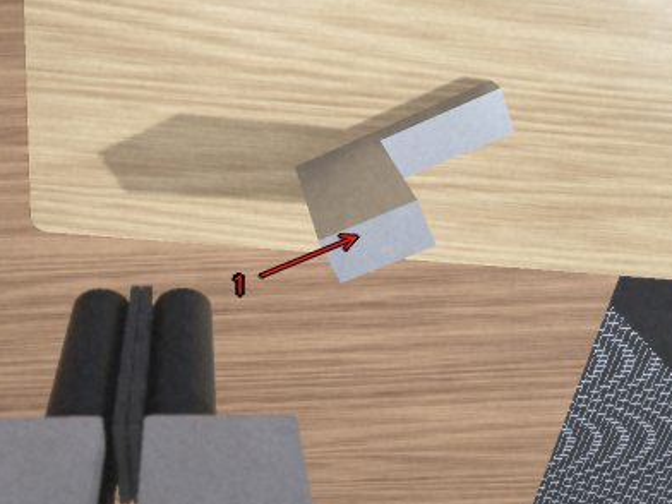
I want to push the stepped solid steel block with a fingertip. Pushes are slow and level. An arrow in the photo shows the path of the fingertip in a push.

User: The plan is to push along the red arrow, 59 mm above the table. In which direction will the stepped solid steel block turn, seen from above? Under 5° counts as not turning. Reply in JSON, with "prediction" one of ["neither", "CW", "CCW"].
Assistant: {"prediction": "neither"}
